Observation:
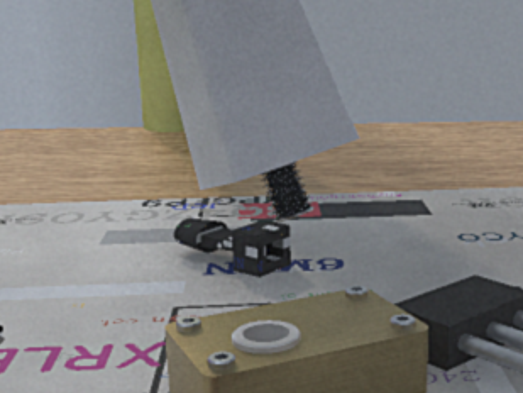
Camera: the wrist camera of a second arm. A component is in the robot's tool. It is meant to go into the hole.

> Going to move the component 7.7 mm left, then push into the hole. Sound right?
Not yet. Tilt the component's upper end 17° right and 10° toward the camera, pivoting on its tip. Then make that move, and guide it straight in.
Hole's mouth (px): [266, 332]
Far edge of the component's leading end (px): [295, 213]
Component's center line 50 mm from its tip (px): [223, 8]
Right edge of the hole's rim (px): [289, 331]
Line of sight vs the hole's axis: 67°
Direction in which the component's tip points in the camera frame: [0.32, 0.94, 0.11]
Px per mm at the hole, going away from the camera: 1.6
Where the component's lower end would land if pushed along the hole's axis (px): [297, 330]
